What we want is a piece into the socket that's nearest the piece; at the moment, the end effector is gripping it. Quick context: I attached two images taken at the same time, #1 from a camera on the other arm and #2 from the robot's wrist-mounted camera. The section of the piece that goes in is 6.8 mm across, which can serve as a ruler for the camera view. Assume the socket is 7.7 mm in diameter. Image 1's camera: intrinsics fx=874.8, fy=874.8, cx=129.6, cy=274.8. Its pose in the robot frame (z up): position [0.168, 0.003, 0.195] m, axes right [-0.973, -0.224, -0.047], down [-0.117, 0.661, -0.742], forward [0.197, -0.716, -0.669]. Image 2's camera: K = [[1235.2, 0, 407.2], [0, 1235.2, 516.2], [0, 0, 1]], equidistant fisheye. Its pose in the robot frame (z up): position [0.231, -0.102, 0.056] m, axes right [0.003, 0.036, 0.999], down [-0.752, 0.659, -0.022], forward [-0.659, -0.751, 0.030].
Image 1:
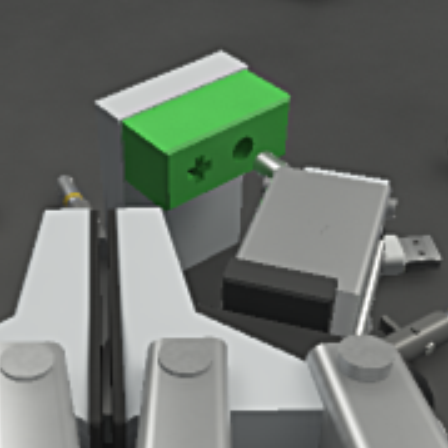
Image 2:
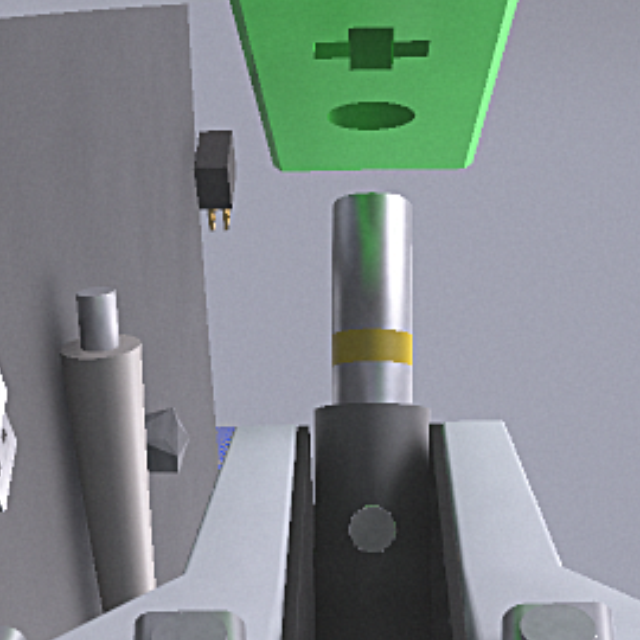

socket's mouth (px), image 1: [243, 149]
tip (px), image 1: [262, 162]
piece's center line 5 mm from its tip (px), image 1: [274, 170]
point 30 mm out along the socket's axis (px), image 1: [319, 200]
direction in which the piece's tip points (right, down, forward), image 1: [-0.56, -0.55, 0.62]
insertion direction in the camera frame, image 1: [-0.58, -0.53, 0.62]
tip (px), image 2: [372, 203]
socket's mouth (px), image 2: [371, 116]
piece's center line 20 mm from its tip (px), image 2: [372, 435]
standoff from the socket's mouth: 7.9 mm
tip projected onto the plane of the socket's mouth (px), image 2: [370, 116]
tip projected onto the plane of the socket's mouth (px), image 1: [243, 149]

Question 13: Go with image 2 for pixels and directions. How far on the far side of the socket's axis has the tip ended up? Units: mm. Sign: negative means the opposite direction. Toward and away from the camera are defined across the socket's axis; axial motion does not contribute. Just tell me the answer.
0.0
